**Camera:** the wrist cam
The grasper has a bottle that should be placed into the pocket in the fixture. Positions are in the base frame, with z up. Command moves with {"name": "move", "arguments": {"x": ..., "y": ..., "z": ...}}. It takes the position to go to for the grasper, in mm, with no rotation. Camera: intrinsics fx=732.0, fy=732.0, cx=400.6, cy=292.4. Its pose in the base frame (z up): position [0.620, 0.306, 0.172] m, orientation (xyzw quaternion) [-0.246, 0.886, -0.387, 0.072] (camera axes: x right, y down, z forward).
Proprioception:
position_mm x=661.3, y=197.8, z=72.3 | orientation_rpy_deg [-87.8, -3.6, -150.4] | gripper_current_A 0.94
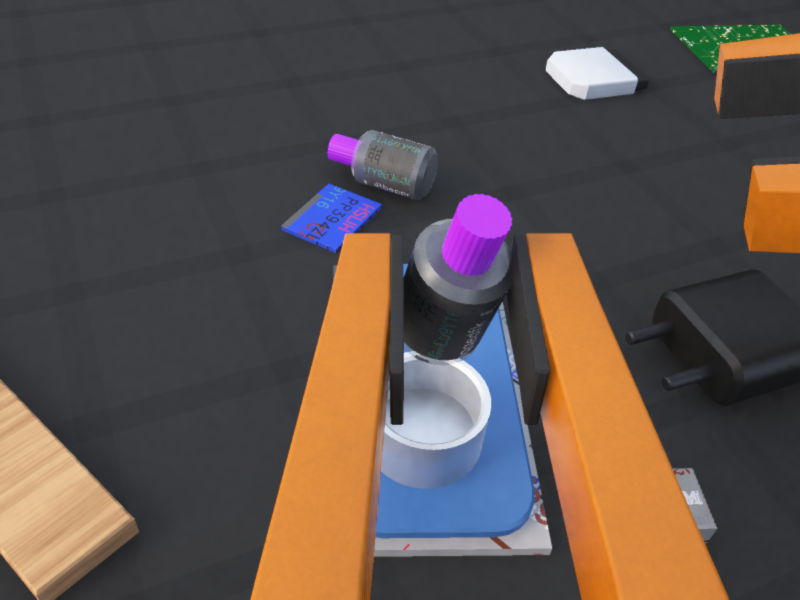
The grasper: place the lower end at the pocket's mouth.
{"name": "move", "arguments": {"x": 660.3, "y": 197.7, "z": 47.6}}
